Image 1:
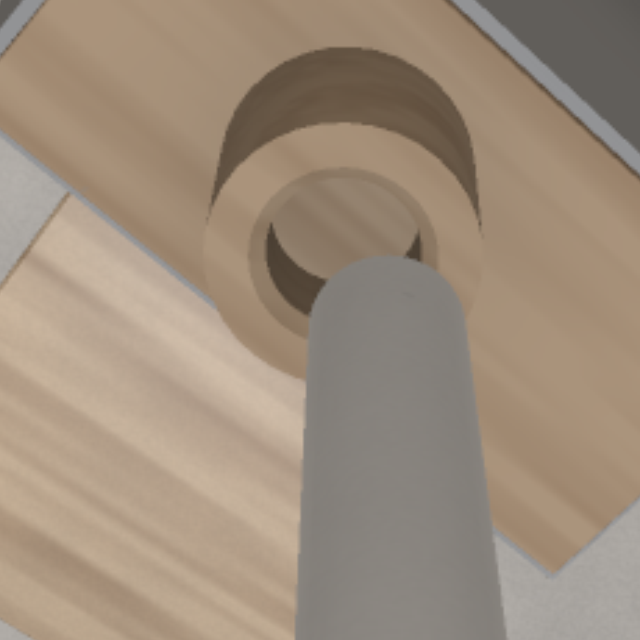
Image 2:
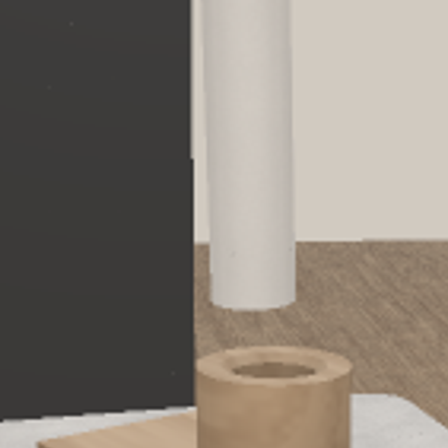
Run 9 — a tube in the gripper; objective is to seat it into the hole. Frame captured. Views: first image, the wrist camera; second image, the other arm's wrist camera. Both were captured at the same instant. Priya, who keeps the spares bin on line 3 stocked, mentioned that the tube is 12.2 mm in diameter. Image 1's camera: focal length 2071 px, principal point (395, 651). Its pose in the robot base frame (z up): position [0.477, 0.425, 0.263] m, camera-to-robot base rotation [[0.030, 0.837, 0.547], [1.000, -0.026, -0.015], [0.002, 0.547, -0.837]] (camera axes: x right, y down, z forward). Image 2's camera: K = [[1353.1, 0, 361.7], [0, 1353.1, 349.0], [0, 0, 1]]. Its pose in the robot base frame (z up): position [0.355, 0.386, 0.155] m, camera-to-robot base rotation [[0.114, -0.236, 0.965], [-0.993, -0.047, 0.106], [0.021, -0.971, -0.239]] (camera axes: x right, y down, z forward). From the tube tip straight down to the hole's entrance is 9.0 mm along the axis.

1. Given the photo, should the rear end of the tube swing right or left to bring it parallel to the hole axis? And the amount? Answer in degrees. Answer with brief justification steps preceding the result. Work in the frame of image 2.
Tip at (253, 299)
30 mm back along its center line: (248, 89)
If it were straight, that would be at (254, 88)
The difference has a component of 5.7 px left
At about 7.22 px/mm, that's 5.7 / 7.22 = 0.8 mm
Its rear end leans asin(0.8 / 30) = 2° that way, so its tip points right
Answer: Right, 2°

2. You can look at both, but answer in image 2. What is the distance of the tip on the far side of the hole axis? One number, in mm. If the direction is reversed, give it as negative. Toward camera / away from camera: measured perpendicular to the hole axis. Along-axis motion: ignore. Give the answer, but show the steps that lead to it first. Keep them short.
Image 2: tip at (253, 299), hole at (274, 364)
Image 1: tip at (387, 330), hole at (343, 259)
Let g be the gap along the axis, d the offset away from image 2's camera, and s the offset to the right in image 2
s ≈ -3.0 mm
In image 2 it looks 9.4 mm out along the axis: 0.97 g + 0.25 d = 9.4
In image 1 it looks 5.2 mm out along the axis: 0.38 g + 0.89 d + 0.25 s = 5.2
Solving: g = 9.0 mm, d = 2.9 mm
Answer: 2.9

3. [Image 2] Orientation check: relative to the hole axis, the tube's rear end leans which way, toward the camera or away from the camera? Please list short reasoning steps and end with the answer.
If it were straight, the tube would be seen about 78° from end-on
It's seen about 76° from end-on
Its rear end leans 78 - 76 = 2° toward the camera, so its tip points away from the camera
Answer: Toward

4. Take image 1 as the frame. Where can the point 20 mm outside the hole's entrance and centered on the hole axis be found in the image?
(338, 366)

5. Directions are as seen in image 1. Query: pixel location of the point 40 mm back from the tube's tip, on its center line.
(397, 577)

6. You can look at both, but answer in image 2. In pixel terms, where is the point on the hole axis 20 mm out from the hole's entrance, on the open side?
(275, 227)

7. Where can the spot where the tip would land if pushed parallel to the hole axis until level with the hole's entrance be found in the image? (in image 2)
(253, 359)

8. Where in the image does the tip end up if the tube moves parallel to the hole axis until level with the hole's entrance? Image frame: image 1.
(387, 284)
